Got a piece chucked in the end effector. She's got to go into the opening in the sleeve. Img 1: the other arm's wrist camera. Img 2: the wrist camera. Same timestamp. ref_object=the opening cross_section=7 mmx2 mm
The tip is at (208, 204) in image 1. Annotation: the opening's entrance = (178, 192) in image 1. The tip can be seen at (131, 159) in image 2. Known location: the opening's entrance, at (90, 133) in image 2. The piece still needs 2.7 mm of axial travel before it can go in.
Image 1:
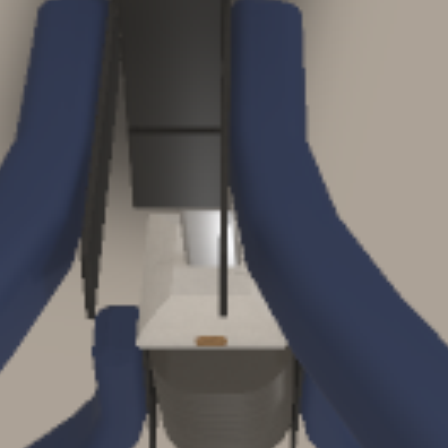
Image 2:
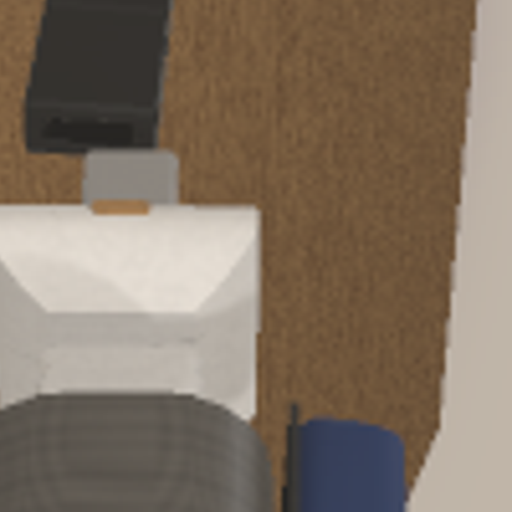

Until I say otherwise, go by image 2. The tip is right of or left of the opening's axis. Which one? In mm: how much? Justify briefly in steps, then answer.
Tip at (131, 159), opening at (90, 133)
Gap along the axis ≈ 2.7 mm
Pushed straight in, it lands at (134, 138)
Its miss has a component of 44.0 px right
Scale that way ≈ 13.68 px/mm
Offset = 44.0 / 13.68 = 3.2 mm
Answer: 3.2 mm right
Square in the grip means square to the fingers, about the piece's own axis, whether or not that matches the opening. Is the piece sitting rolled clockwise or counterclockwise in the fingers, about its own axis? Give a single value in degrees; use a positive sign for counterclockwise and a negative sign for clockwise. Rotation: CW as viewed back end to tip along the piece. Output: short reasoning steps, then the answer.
Across its tip, its midline runs from (85, 158) to (177, 159)
Square in the fingers, that would run from (85, 157) to (177, 161)
So it's rolled about 2° counterclockwise
Answer: 2
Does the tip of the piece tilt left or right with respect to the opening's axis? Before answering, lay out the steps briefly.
Tip at (131, 159)
30 mm back along its center line: (119, 450)
If it were straight, that would be at (96, 431)
The difference has a component of 25.2 px right
At about 16.28 px/mm, that's 25.2 / 16.28 = 1.5 mm
Its back end leans asin(1.5 / 30) = 3° that way, so its tip points left
Answer: Left
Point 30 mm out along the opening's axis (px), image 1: (183, 327)
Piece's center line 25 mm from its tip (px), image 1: (218, 307)
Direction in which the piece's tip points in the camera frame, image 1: [0.04, -0.64, -0.76]
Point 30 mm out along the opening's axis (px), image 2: (48, 397)
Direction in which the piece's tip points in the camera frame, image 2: [-0.09, -0.68, 0.73]
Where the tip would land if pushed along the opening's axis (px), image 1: (208, 190)
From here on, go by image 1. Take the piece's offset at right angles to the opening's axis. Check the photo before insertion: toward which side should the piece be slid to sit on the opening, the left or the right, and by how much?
The left, 3.2 mm
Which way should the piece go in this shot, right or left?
It should go left.
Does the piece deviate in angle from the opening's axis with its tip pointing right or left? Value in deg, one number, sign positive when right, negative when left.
-3
